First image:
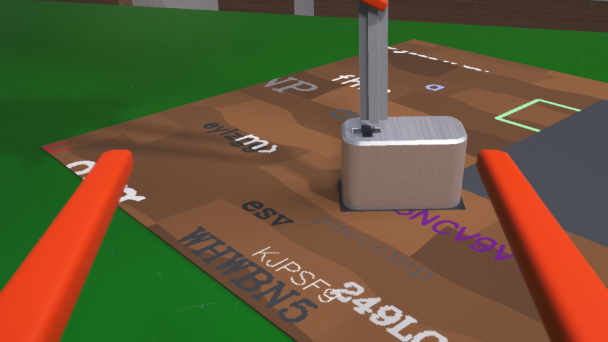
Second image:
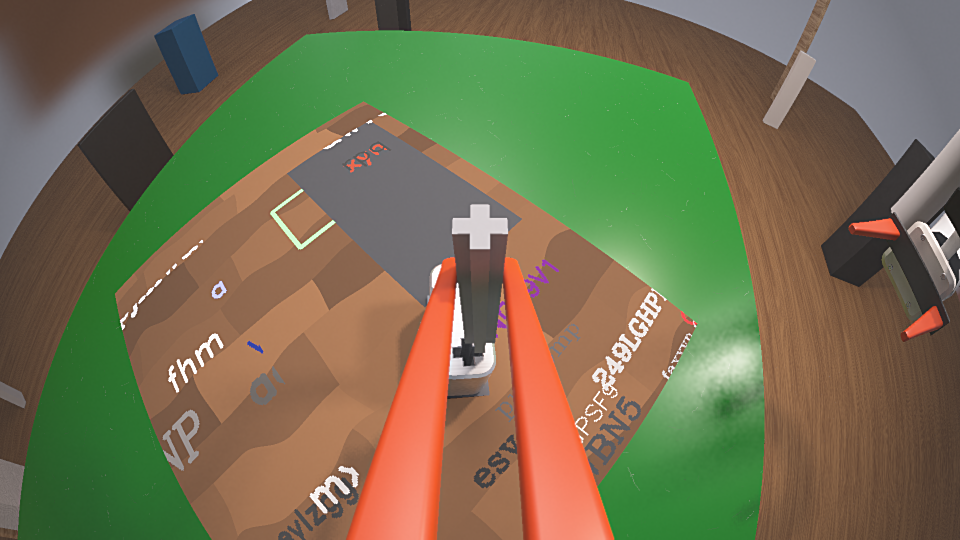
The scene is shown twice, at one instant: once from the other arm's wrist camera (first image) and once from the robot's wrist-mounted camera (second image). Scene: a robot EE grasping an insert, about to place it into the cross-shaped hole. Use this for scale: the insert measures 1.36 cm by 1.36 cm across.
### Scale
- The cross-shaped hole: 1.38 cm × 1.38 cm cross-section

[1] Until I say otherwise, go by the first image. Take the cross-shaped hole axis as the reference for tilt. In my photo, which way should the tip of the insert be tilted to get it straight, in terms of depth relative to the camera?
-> Away from the camera

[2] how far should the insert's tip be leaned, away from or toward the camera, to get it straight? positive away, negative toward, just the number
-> +7°

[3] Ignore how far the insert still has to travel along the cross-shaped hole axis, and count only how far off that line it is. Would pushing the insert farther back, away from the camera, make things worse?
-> No

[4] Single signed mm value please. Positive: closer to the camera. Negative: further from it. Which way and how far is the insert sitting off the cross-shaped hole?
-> 4.8

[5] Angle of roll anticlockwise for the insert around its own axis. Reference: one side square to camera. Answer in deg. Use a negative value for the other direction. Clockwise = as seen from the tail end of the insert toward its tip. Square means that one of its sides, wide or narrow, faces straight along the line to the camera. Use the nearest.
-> -1

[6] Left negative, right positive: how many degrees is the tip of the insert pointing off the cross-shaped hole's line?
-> 2°

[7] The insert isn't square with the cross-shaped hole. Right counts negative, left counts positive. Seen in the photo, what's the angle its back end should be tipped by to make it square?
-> -2°

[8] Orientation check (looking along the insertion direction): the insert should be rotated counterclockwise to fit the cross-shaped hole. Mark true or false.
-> True

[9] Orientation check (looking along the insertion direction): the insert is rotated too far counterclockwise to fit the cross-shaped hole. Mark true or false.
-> False
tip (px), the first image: [373, 118]
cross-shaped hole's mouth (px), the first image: [366, 130]
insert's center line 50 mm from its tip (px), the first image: [373, 17]
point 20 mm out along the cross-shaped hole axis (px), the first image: [367, 94]
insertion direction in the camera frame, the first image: [0.03, 0.85, 0.52]
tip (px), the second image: [480, 338]
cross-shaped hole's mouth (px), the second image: [467, 351]
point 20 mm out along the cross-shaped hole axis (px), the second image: [471, 336]
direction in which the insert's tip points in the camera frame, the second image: [0.00, 0.50, 0.87]
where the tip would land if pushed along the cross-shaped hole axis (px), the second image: [477, 345]
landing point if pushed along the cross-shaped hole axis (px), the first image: [373, 134]
